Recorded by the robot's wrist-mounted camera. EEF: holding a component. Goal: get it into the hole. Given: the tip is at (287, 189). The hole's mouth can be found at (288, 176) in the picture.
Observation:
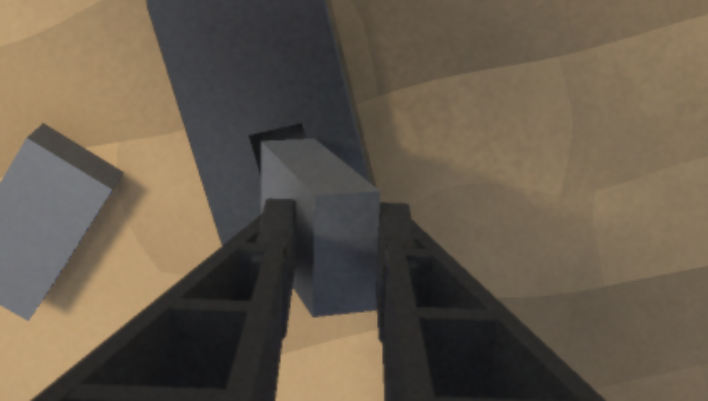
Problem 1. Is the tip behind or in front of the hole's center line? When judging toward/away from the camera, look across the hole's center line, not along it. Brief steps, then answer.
Tip at (287, 189), hole at (288, 176)
Gap along the axis ≈ 4.5 mm
Pushed straight in, it lands at (289, 181)
Its miss has a component of 4.9 px away from the viewer
Scale that way ≈ 4.9 px/mm
Offset = 4.9 / 4.9 = 1.0 mm
Final answer: behind

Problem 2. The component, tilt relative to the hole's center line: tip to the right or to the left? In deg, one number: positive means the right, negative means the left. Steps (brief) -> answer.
Tip at (287, 189)
30 mm back along its center line: (334, 241)
If it were straight, that would be at (274, 259)
The difference has a component of 55.7 px to the right
At about 6.44 px/mm, that's 55.7 / 6.44 = 8.6 mm
Its rear end leans asin(8.6 / 30) = 17° that way, so its tip points to the left
Final answer: -17

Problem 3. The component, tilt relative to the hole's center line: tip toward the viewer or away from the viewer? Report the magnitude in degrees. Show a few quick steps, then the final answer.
Tip at (287, 189)
30 mm back along its center line: (334, 241)
If it were straight, that would be at (274, 259)
The difference has a component of 23.4 px toward the viewer
At about 5.87 px/mm, that's 23.4 / 5.87 = 4.0 mm
Its rear end leans asin(4.0 / 30) = 8° that way, so its tip points away from the viewer
Final answer: away, 8°

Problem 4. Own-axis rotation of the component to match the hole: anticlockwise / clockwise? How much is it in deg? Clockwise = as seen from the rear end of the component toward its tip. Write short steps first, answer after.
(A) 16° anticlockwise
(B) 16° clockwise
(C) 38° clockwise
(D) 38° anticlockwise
Across its tip, its midline runs from (260, 191) to (313, 188)
Matched to the hole, that would run from (261, 198) to (312, 181)
So it's rolled about 16° clockwise
Final answer: A

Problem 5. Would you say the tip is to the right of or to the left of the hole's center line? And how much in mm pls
right, 0.3 mm

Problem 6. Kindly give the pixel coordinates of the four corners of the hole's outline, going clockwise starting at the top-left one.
(248, 135), (301, 122), (326, 216), (275, 227)

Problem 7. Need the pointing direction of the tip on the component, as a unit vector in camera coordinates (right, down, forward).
[-0.30, -0.25, 0.92]

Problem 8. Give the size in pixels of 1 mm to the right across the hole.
5.2
